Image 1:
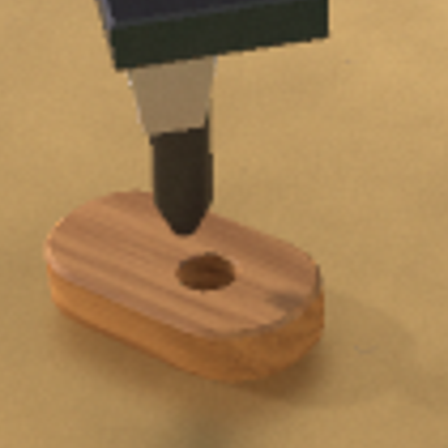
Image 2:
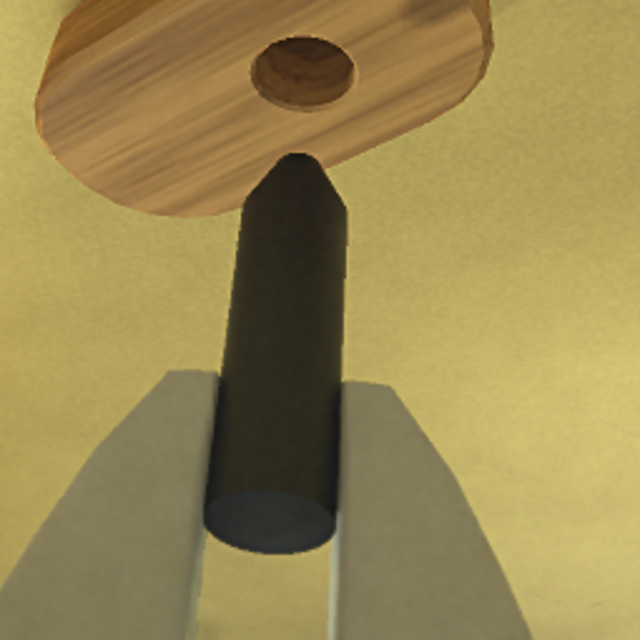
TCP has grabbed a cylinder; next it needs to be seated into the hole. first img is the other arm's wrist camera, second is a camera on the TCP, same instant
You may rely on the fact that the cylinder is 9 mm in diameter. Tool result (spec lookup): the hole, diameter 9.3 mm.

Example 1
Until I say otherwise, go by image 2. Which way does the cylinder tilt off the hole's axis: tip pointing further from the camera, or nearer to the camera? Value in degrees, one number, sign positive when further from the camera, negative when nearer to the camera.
3.3
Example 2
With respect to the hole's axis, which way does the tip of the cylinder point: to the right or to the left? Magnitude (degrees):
0.6° right
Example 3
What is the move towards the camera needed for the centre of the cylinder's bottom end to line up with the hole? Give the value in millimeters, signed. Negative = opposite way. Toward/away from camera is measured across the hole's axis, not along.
2.9
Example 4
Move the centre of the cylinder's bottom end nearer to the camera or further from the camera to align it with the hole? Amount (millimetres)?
2.9 mm nearer
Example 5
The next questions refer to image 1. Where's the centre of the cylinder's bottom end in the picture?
(184, 229)
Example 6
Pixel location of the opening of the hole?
(207, 271)
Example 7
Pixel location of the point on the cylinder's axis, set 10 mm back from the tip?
(182, 172)
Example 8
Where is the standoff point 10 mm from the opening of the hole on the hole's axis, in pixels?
(202, 217)
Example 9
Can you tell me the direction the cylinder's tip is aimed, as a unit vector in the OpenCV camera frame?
[0.01, 0.74, 0.67]
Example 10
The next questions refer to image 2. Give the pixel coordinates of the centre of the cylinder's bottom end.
(298, 167)
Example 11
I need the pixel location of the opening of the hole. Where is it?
(304, 75)
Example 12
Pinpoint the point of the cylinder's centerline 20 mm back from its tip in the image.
(282, 364)
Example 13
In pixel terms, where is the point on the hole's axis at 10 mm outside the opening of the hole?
(298, 159)
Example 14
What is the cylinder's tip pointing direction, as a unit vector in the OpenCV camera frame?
[0.06, -0.65, 0.75]
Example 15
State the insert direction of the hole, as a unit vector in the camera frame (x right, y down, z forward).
[0.05, -0.70, 0.72]
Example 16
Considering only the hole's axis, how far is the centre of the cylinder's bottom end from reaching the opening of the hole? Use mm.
8.5 mm
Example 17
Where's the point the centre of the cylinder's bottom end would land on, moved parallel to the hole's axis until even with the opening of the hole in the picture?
(303, 97)
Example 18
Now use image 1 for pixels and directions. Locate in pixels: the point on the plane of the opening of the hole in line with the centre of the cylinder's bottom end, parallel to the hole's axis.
(189, 274)
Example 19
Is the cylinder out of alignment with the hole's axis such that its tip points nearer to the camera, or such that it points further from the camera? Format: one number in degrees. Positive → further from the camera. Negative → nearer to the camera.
-1.0
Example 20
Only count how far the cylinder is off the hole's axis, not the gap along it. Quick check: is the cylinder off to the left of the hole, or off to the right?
It's off to the left.
